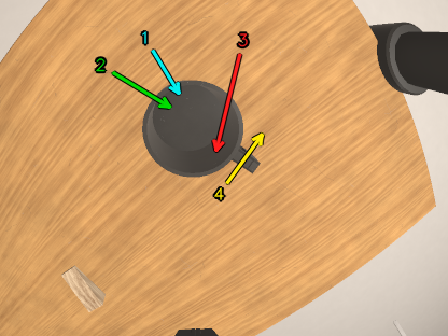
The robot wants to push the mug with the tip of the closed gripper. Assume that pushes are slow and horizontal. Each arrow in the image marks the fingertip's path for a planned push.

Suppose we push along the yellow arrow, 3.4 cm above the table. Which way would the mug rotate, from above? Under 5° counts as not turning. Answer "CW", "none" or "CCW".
CCW

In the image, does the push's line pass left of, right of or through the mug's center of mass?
Right of it

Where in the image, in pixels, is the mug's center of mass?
[195, 125]

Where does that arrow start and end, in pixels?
From [227, 182] to [261, 134]
